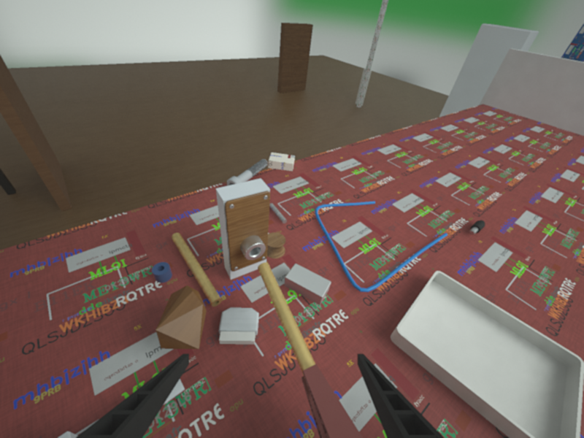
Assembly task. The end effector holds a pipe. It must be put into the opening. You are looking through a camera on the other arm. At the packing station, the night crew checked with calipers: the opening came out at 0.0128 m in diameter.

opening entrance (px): (255, 252)
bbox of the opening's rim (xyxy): [250, 247, 261, 256]
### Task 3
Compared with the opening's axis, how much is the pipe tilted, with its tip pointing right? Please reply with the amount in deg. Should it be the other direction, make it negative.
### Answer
6
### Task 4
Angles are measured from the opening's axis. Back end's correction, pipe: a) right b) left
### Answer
a
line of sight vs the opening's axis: 53°
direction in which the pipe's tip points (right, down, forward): [-0.41, -0.65, 0.64]
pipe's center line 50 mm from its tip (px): (282, 308)
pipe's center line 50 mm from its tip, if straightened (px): (287, 305)
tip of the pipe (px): (263, 266)
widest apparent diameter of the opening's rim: 12 px
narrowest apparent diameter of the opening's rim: 7 px
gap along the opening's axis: 20.9 mm
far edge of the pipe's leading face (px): (264, 269)
